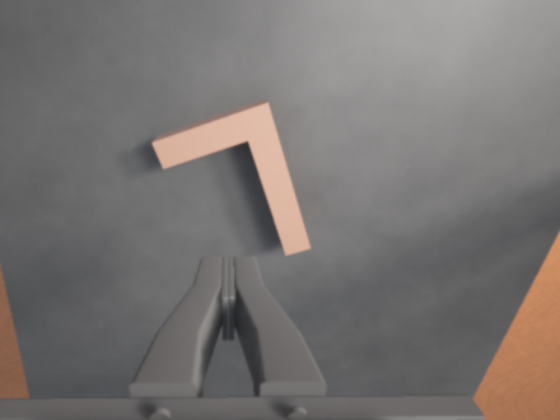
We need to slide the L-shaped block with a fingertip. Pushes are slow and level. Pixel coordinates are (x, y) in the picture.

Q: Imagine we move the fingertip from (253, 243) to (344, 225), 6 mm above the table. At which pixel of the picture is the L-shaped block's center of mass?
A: (250, 166)

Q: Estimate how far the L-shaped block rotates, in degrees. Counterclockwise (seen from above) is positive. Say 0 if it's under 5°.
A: 30
